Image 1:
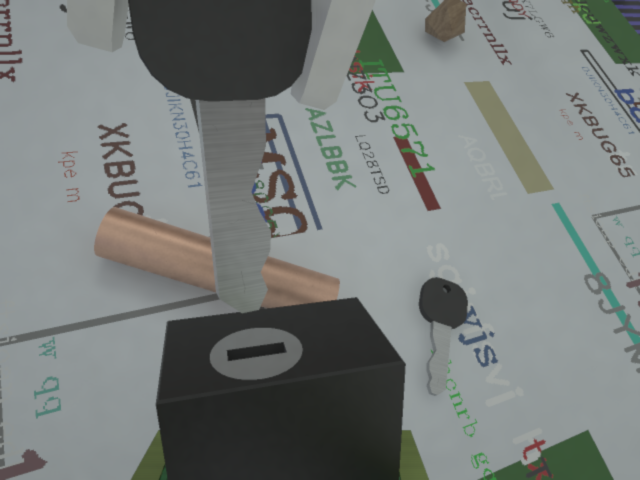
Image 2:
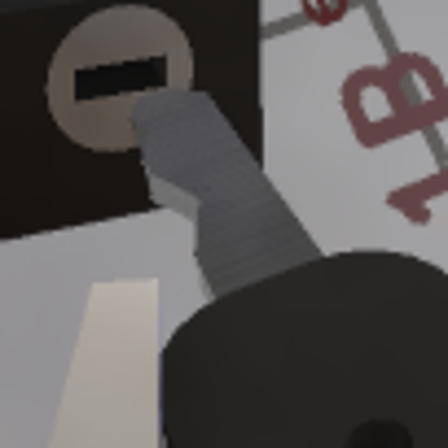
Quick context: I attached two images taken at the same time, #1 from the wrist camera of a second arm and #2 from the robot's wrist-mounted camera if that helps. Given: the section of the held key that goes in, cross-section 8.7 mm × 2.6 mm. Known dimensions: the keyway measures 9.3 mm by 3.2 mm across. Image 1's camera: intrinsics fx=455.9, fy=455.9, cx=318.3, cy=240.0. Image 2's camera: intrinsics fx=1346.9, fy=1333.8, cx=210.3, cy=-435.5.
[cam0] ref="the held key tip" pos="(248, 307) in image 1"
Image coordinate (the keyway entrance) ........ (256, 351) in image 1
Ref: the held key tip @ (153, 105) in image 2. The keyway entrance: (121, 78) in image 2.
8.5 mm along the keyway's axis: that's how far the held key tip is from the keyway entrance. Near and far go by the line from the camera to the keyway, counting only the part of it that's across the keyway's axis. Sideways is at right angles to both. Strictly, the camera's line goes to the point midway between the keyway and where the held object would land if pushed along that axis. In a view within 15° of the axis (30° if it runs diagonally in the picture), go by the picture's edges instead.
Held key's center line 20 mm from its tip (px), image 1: (237, 177)
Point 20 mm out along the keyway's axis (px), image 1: (248, 233)
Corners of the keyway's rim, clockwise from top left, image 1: (226, 350), (283, 342), (287, 352), (227, 361)
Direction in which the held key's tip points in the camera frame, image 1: [0.02, 0.94, 0.33]
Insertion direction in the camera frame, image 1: [0.01, 0.94, 0.33]
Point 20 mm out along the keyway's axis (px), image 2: (182, 182)
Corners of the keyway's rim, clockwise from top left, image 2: (73, 69), (166, 54), (167, 86), (74, 102)
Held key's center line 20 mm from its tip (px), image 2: (227, 222)
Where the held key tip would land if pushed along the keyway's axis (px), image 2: (129, 66)
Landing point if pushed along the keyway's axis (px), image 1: (251, 356)
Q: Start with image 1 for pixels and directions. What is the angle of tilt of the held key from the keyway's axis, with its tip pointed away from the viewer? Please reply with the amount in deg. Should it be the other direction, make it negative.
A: 0
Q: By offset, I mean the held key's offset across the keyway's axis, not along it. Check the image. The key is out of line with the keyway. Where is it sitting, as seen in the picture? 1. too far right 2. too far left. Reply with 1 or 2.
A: 2
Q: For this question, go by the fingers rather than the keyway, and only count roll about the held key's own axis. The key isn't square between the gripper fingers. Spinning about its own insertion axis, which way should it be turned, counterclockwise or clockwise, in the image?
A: clockwise
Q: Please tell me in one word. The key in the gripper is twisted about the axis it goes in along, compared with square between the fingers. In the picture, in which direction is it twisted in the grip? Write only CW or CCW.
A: CCW
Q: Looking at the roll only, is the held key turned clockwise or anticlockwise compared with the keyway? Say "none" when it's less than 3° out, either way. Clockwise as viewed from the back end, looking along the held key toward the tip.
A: Anticlockwise
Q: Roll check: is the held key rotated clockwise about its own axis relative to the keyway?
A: No
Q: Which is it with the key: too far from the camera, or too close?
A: Too close to the camera, 1.1 mm.
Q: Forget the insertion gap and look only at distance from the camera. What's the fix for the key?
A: Move it away from the camera.
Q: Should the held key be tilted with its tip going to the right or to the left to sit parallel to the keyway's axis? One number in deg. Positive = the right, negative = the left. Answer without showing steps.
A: 0
